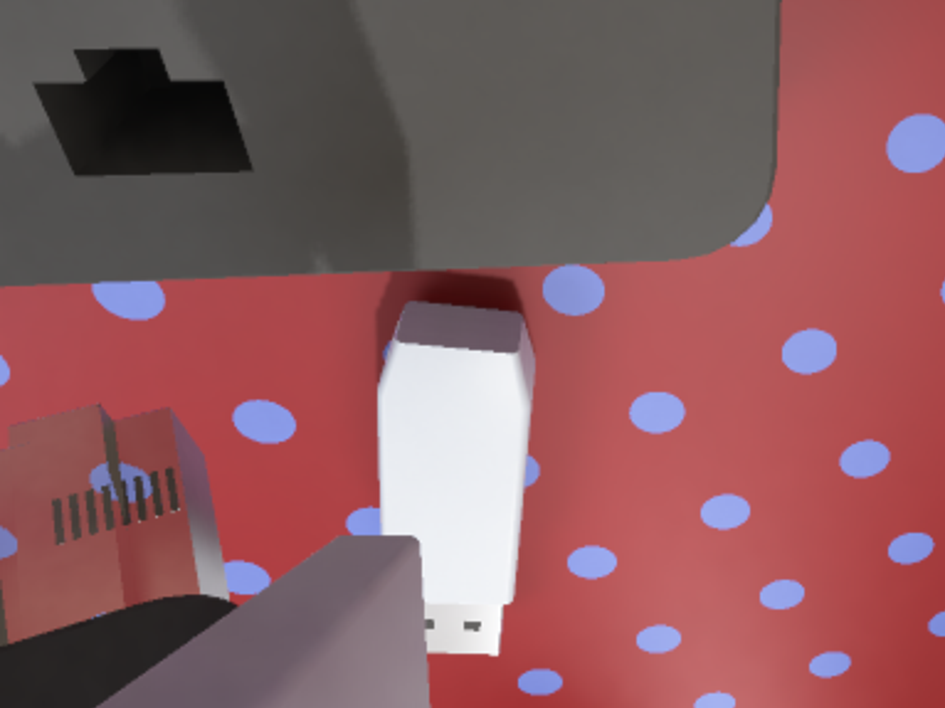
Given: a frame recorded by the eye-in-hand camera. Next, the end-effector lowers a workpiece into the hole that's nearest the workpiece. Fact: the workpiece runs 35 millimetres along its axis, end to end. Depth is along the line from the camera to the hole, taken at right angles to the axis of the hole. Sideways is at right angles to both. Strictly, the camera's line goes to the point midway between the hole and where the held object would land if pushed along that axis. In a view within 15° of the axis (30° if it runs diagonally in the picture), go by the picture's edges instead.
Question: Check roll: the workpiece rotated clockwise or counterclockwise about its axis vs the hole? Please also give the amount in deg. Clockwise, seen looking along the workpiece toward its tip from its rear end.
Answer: 1° clockwise
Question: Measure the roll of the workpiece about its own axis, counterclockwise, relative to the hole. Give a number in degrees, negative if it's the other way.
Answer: -1
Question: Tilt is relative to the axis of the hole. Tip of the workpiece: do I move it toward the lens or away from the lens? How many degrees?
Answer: Away from the lens, 2°
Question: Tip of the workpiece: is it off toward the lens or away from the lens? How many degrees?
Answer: Toward the lens, 2°
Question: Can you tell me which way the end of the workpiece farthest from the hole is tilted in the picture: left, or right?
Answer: Right
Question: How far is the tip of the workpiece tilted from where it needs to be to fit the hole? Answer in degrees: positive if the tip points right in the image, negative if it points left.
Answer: -26°
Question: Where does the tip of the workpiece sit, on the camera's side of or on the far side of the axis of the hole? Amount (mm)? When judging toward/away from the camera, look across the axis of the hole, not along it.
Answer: 14.9 mm to the far side
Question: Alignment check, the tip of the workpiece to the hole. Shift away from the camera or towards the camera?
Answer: towards
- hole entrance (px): (147, 129)
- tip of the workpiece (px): (92, 454)
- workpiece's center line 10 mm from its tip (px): (107, 587)
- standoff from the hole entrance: 14.7 mm
